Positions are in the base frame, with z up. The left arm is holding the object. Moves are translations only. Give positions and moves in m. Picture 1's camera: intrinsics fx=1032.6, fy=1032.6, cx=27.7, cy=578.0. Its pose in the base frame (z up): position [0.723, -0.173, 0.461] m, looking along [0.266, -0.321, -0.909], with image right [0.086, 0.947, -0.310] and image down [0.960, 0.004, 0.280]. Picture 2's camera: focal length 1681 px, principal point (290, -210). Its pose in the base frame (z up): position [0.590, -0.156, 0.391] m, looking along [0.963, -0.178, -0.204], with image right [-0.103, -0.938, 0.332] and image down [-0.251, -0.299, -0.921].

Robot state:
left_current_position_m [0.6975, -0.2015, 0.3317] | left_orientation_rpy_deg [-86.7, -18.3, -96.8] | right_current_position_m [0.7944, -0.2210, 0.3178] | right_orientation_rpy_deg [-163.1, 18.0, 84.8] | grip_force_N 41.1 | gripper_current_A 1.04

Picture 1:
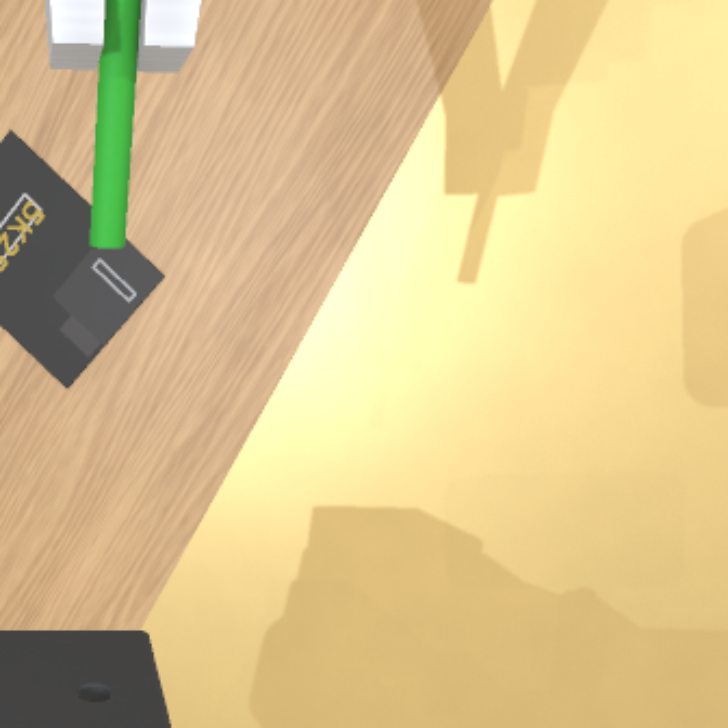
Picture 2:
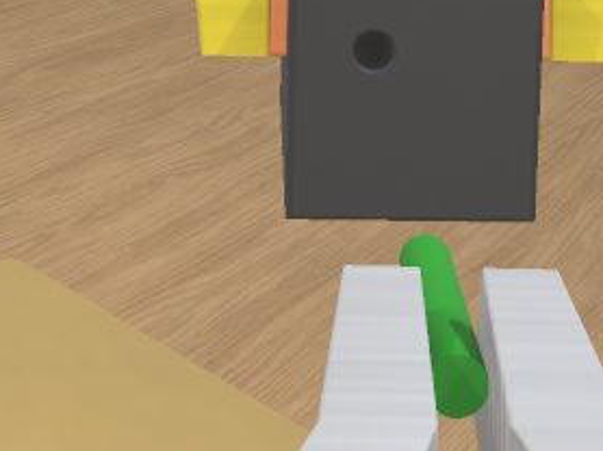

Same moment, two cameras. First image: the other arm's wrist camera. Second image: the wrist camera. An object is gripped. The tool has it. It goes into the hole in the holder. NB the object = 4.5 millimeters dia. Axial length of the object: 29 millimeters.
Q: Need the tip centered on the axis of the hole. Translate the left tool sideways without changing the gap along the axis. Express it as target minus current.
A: [0.0000, 0.0000, 0.0001]
